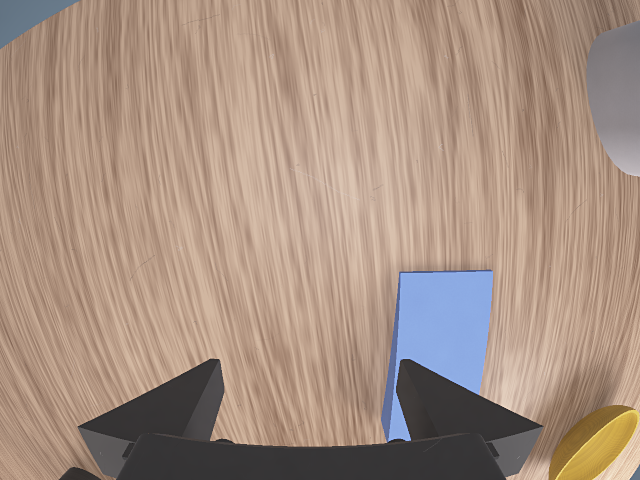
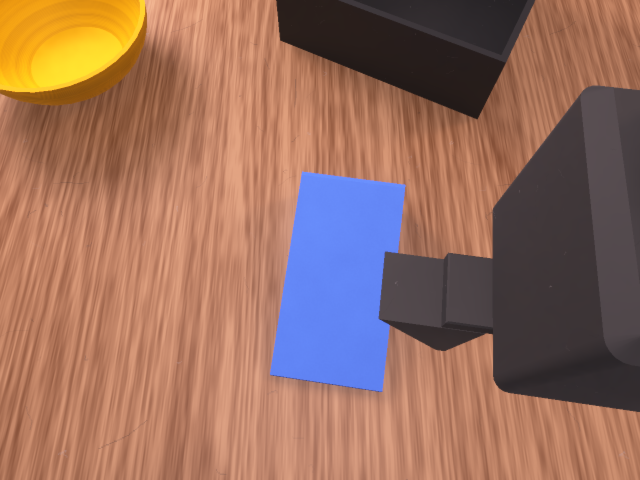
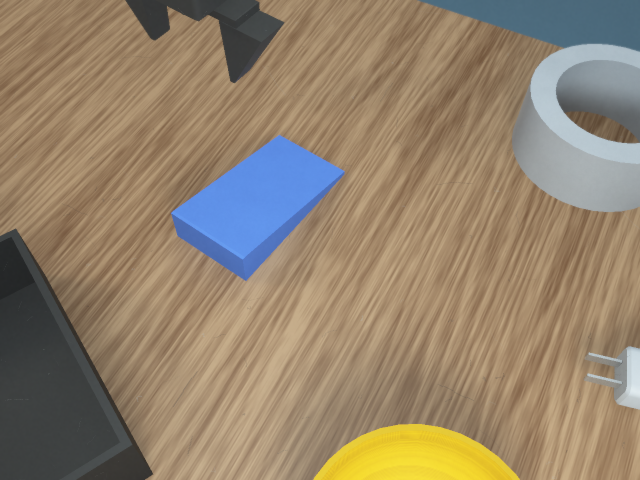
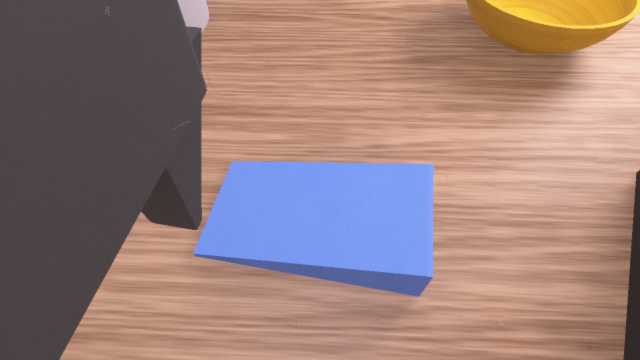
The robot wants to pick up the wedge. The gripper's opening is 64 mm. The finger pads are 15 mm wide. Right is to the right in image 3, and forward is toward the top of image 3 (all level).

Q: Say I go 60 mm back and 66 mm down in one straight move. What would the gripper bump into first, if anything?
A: The wedge
